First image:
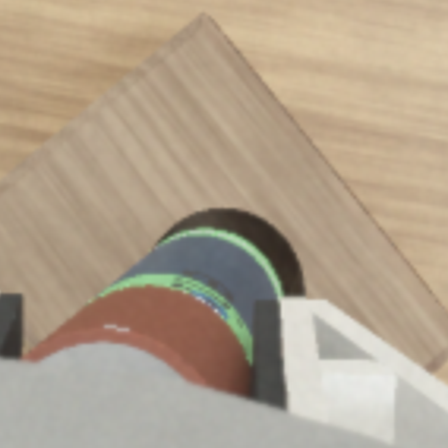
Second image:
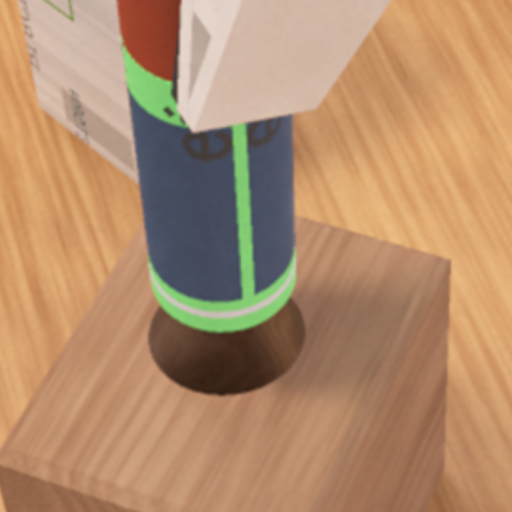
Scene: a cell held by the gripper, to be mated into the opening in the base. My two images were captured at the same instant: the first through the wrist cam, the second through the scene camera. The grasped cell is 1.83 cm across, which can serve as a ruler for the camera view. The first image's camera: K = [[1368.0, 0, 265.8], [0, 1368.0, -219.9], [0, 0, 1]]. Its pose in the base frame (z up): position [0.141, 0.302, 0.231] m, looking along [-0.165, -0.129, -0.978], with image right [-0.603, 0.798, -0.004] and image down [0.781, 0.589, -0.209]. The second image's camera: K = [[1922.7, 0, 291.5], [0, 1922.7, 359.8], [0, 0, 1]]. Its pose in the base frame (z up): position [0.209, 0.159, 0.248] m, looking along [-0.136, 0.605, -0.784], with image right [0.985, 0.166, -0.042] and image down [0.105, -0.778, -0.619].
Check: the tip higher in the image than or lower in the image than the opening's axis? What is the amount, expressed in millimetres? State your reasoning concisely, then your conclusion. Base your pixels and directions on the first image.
Tip at (205,311), opening at (222,294)
Gap along the axis ≈ 13.5 mm
Pushed straight in, it lands at (210,293)
Its miss has a component of 1.0 px up in the image
Scale that way ≈ 8.48 px/mm
Offset = 1.0 / 8.48 = 0.1 mm
Answer: higher, 0.1 mm
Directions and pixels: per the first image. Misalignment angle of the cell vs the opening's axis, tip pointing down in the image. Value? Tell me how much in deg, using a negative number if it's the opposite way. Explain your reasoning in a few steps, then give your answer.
Tip at (205,311)
30 mm back along its center line: (169,365)
If it were straight, that would be at (190,366)
The difference has a component of 1.0 px up in the image
At about 11.42 px/mm, that's 1.0 / 11.42 = 0.1 mm
Its back end leans asin(0.1 / 30) = 0° that way
Answer: 0
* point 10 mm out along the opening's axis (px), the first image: (219,307)
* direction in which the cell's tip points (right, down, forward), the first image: [0.07, 0.21, 0.98]
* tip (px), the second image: (223,274)
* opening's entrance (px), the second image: (226,333)
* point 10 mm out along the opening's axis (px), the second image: (221,283)
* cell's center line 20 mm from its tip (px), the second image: (216,170)
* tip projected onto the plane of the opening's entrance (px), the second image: (230,341)
